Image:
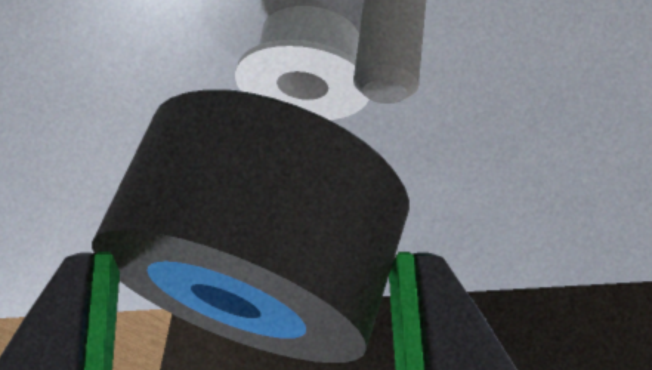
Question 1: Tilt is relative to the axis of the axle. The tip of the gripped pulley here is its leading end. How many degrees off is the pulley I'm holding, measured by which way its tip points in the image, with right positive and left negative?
11°
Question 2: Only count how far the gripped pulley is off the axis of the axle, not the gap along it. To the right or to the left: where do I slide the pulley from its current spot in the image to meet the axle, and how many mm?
To the right, 12 mm
